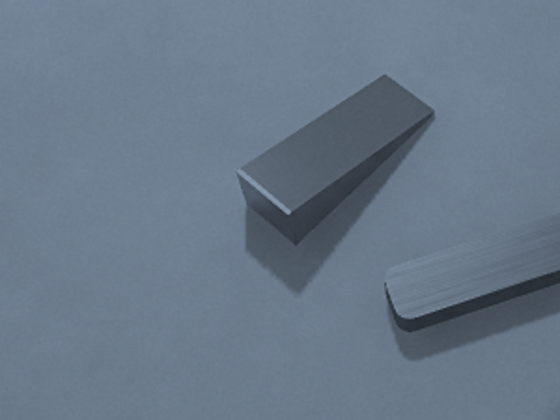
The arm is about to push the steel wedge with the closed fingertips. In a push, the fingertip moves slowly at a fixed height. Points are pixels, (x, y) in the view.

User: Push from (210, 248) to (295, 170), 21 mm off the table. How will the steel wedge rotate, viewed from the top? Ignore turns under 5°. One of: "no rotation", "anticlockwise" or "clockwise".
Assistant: no rotation
